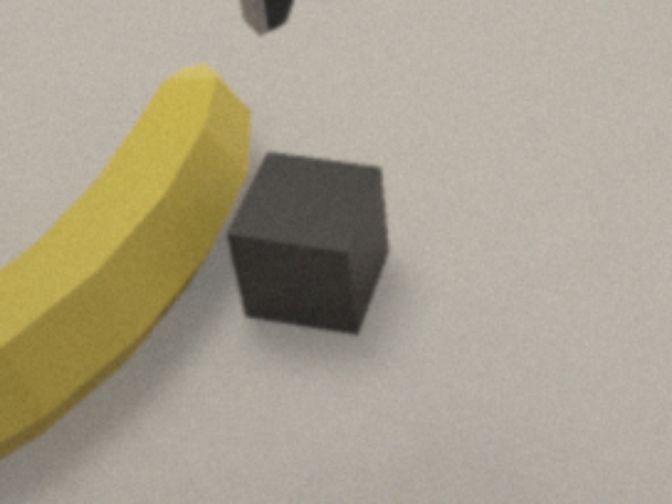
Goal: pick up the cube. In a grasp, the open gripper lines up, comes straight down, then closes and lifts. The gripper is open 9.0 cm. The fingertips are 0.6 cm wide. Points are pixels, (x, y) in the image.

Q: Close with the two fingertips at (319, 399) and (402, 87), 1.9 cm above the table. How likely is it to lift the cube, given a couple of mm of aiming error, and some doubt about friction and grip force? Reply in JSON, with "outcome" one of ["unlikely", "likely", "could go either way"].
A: {"outcome": "could go either way"}
